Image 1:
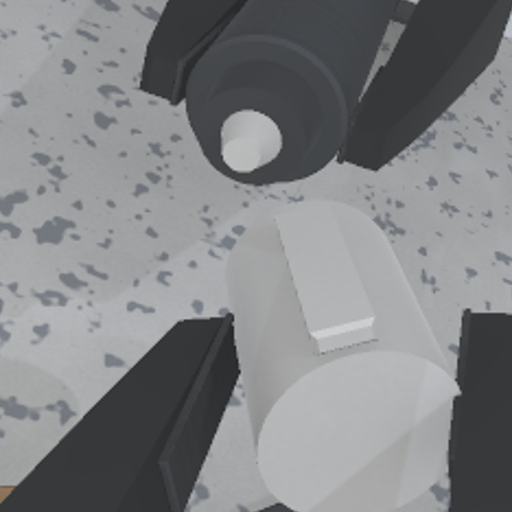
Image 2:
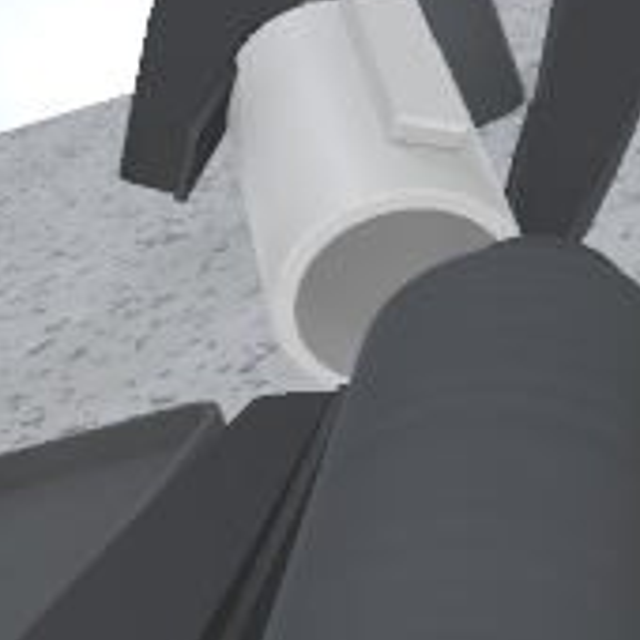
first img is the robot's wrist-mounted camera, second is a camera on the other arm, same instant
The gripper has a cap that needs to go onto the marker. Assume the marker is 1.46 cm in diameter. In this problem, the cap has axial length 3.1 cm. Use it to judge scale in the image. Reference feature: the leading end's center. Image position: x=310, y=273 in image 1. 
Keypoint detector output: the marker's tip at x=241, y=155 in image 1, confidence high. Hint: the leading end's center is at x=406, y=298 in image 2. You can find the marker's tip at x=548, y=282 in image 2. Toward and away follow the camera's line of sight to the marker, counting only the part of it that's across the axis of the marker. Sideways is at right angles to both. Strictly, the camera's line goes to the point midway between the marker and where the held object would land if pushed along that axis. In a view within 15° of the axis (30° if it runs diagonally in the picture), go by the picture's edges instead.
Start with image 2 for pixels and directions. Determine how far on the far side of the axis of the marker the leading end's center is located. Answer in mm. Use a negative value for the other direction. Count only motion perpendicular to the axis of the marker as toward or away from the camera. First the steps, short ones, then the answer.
Image 2: leading end at x=406, y=298, marker at x=548, y=282
Image 1: leading end at x=310, y=273, marker at x=241, y=155
Let g be the gap along the axis, d the offset away from image 2's camera, and s the offset to the right in image 2
s ≈ -9.3 mm
In image 2 it looks -2.8 mm out along the axis: 0.52 g - 0.85 d - 0.06 s = -2.8
In image 1 it looks 8.0 mm out along the axis: 0.49 g + 0.74 d + 0.46 s = 8.0
Solving: g = 9.9 mm, d = 10.0 mm
So: 10.0
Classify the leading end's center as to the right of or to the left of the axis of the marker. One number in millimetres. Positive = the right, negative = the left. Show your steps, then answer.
Leading end at x=406, y=298, marker at x=548, y=282
Gap along the axis ≈ 9.9 mm
Pushed straight on, it lands at x=384, y=372
Its miss has a component of 138.2 px to the left
Scale that way ≈ 14.89 px/mm
Offset = 138.2 / 14.89 = 9.3 mm
So: -9.3
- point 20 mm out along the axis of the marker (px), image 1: x=192, y=239
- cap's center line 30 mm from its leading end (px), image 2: x=341, y=101
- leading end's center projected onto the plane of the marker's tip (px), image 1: x=326, y=230
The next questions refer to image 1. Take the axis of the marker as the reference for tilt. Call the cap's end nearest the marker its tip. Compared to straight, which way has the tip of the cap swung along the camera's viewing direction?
Away from the camera
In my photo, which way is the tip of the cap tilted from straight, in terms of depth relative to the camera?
Away from the camera
